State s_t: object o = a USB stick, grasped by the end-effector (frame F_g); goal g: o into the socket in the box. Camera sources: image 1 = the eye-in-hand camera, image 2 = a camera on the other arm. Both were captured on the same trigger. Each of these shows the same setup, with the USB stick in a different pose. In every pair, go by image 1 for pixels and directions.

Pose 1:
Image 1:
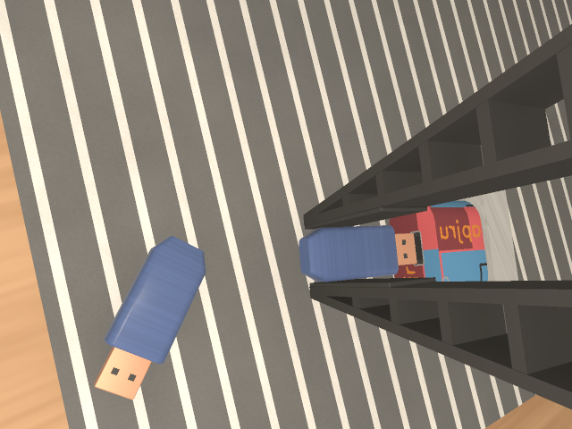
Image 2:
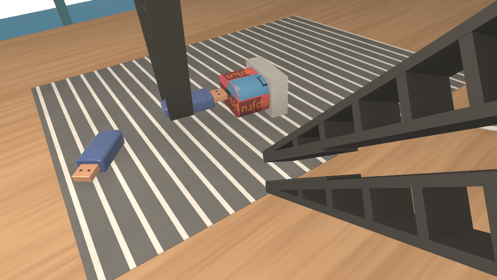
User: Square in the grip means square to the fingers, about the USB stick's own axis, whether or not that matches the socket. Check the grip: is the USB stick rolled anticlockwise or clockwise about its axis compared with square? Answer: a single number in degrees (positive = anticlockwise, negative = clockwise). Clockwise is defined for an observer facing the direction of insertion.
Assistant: 0
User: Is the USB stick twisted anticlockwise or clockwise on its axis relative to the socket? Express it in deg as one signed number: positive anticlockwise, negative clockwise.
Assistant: 0
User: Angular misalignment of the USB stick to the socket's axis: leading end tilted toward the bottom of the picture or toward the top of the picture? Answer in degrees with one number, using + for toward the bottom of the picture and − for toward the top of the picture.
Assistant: 0
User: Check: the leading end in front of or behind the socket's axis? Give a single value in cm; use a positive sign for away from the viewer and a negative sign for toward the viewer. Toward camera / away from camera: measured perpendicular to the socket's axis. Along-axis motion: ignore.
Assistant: 0.00

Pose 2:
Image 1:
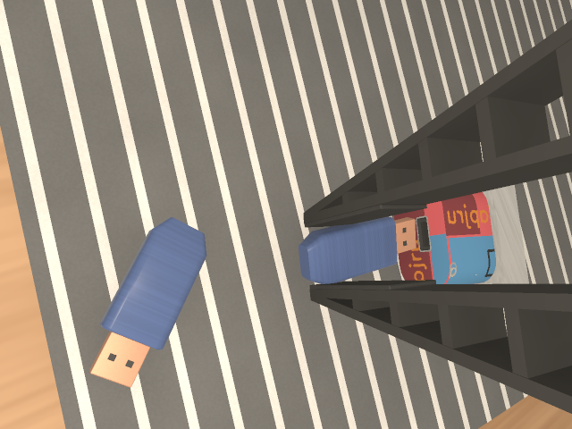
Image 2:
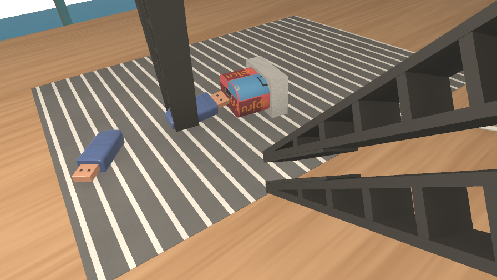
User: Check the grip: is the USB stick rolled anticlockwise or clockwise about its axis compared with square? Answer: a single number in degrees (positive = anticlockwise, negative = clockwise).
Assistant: -17
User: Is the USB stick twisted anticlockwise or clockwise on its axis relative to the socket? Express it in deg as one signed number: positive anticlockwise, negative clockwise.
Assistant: -17
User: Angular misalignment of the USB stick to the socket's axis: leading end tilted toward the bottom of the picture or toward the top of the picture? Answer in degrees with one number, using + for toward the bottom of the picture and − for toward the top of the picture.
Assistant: -10
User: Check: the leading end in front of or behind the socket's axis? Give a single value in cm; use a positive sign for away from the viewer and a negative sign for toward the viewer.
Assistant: 0.38
